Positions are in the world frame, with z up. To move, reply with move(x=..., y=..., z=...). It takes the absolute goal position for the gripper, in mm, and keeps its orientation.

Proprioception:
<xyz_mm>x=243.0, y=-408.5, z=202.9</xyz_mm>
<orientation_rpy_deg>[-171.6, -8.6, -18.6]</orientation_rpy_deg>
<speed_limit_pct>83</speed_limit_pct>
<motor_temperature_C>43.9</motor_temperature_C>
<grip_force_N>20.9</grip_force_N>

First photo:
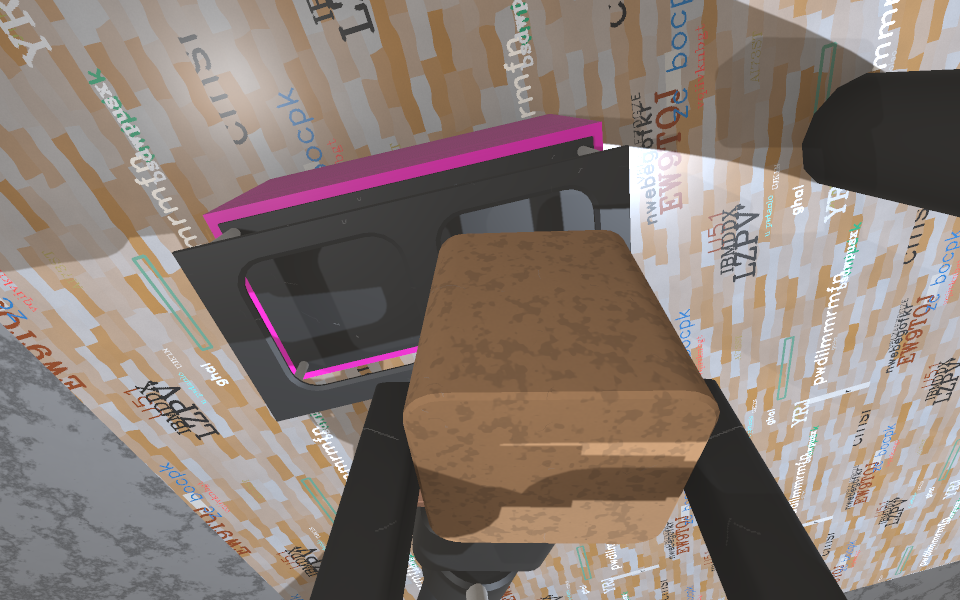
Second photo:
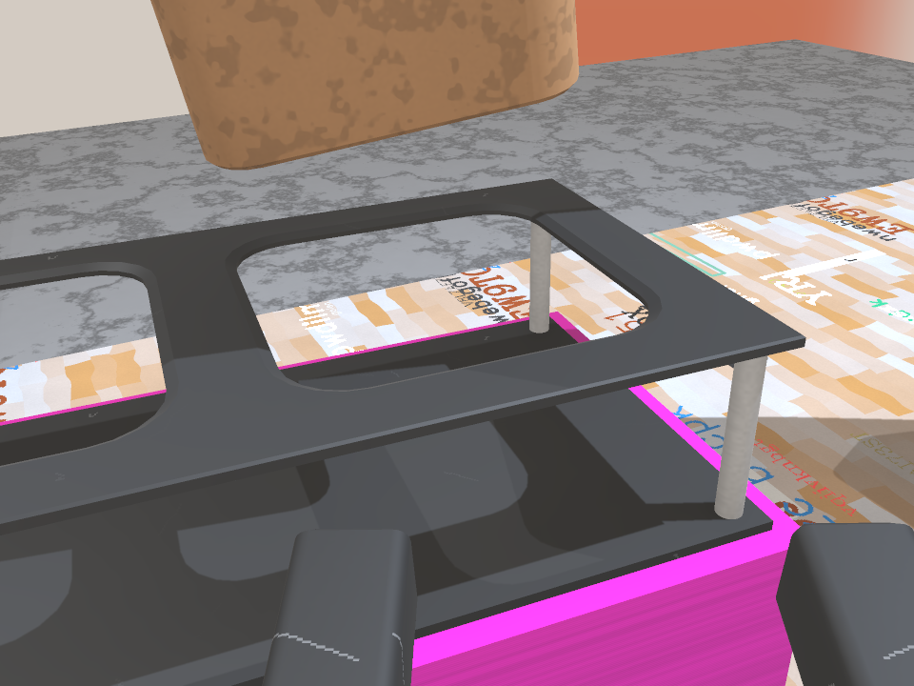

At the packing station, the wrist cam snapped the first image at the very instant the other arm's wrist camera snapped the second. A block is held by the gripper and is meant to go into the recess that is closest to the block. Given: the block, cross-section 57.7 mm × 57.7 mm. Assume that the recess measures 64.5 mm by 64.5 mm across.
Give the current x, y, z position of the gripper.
x=243.0, y=-408.5, z=202.9
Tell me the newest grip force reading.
20.9 N
